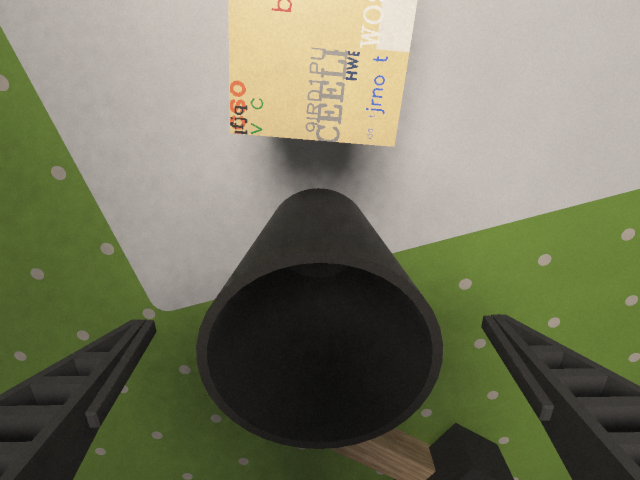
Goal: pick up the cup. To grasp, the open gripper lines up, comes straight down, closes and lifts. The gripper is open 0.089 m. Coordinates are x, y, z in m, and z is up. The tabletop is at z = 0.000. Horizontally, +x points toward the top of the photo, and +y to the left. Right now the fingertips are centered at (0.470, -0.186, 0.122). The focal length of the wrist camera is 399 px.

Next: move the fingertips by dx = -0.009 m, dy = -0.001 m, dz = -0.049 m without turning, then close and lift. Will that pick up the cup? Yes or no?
Yes

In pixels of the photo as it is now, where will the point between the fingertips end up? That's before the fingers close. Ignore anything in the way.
(319, 269)
